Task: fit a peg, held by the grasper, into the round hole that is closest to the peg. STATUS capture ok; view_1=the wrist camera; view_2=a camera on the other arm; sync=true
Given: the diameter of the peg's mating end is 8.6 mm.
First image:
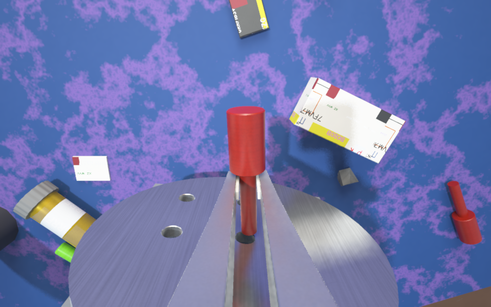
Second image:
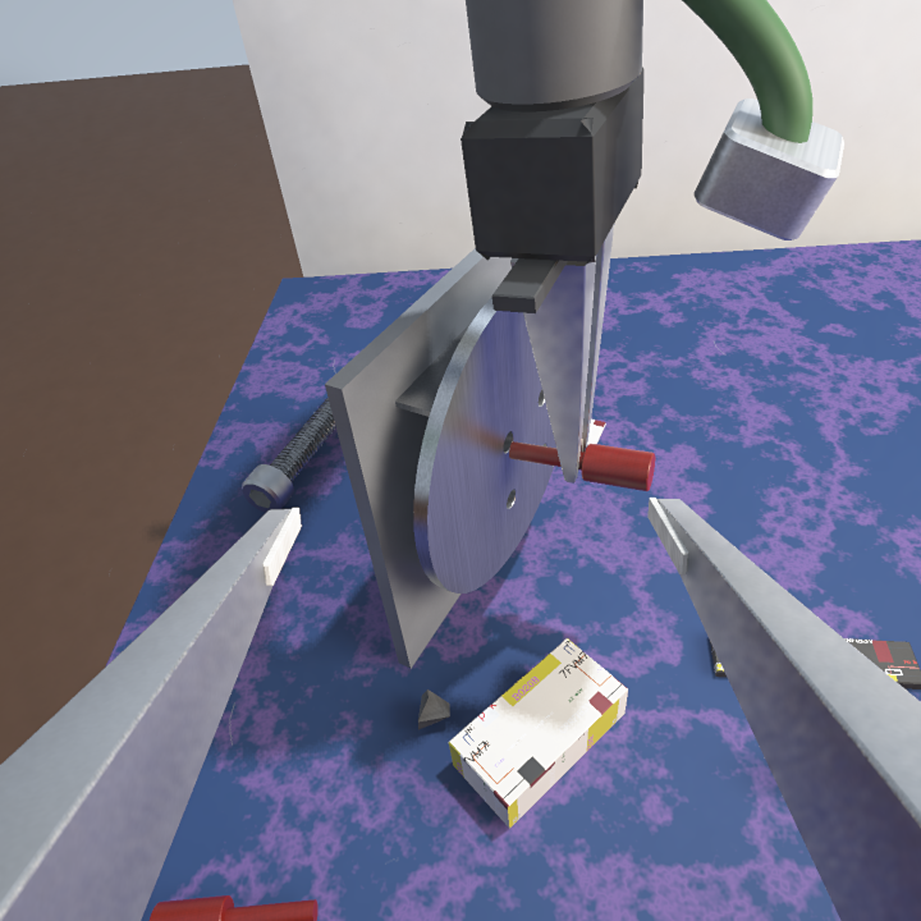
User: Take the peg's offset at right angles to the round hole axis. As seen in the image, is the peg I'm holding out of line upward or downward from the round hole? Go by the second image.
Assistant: downward
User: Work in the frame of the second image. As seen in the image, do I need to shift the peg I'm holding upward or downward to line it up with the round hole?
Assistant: upward
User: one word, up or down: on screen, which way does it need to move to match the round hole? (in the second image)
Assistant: up
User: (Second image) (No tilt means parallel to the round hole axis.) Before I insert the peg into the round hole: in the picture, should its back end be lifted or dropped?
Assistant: Dropped
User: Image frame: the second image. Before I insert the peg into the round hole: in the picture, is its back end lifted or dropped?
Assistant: Lifted
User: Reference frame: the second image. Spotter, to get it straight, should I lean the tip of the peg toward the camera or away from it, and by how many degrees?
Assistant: Away from the camera, 2.4°
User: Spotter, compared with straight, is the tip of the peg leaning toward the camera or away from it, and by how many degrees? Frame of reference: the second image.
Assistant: Toward the camera, 2.4°
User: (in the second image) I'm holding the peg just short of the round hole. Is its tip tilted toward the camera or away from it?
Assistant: Toward the camera.
